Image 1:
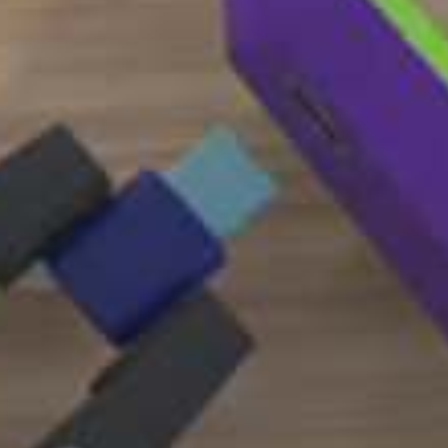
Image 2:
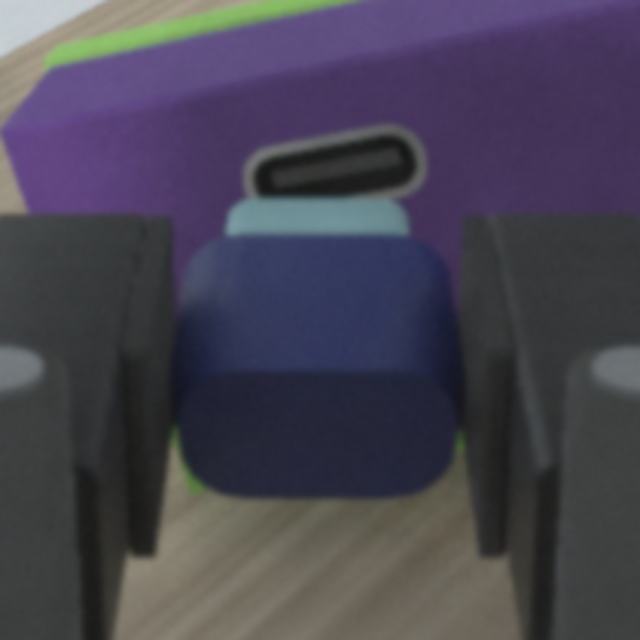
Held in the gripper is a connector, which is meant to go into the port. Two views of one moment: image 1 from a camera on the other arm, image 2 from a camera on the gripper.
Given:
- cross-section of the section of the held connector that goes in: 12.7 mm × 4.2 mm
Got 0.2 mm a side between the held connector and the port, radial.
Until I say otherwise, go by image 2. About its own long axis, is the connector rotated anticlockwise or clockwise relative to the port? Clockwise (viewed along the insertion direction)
Clockwise
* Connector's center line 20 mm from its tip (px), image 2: (317, 349)
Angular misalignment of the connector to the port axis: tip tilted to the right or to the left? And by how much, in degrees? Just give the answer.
8° left
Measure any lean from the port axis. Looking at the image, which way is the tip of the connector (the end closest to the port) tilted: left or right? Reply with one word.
left
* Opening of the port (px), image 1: (315, 114)
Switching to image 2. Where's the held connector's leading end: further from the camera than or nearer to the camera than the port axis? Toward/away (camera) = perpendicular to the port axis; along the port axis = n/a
Nearer
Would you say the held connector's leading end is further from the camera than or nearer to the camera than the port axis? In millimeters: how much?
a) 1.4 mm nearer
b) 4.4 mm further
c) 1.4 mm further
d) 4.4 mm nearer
a
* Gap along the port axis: 12.7 mm
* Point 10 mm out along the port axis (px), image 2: (313, 225)
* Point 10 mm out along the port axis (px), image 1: (259, 149)
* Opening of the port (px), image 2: (334, 172)
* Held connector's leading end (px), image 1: (247, 160)
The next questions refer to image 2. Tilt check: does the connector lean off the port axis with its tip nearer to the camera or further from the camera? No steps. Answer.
Further
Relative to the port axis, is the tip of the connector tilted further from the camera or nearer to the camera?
Further
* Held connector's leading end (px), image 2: (317, 225)
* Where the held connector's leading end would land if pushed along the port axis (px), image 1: (319, 116)
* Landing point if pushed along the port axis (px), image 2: (343, 157)
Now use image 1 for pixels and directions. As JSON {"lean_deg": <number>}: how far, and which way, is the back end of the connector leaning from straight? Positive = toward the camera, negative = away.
{"lean_deg": 3}
